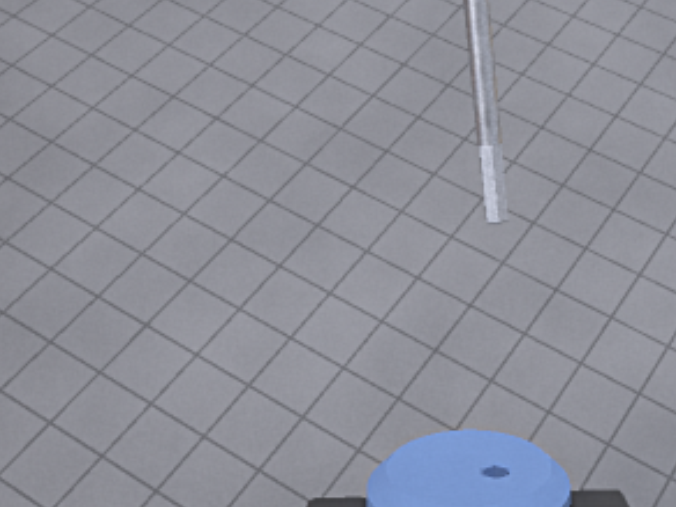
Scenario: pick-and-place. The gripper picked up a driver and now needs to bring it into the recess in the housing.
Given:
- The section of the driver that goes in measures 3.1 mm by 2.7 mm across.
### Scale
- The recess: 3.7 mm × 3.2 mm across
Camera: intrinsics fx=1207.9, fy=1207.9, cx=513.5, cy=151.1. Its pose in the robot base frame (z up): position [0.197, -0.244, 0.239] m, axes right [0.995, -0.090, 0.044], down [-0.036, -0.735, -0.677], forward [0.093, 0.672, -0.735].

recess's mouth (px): [495, 469]
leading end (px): [497, 221]
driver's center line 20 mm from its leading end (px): [482, 64]
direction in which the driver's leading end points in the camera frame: [0.09, 0.98, 0.19]
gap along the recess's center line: 29.8 mm
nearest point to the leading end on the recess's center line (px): [497, 240]
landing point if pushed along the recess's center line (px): [495, 440]

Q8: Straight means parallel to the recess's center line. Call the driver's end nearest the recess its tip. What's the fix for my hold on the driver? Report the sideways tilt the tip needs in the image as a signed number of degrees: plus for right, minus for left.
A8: -6°

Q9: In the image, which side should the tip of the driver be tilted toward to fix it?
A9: Left

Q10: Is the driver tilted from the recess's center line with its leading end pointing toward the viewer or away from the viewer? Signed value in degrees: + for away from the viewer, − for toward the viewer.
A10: -1

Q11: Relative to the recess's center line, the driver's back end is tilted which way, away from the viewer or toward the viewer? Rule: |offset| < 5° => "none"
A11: none

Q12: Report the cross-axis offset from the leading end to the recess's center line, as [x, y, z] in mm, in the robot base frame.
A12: [-0.6, -6.8, 4.8]

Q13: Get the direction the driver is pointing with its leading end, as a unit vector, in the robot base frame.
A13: [0.07, -0.60, -0.80]

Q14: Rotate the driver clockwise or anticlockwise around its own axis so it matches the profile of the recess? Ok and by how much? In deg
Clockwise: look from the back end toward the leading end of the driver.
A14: Can't tell exactly from this view: somewhere between 34° clockwise and 10° anticlockwise. I'd look again from closer, or from another side.

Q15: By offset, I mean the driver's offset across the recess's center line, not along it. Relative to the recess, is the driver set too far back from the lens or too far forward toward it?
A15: Too far back from the lens, 8.4 mm.
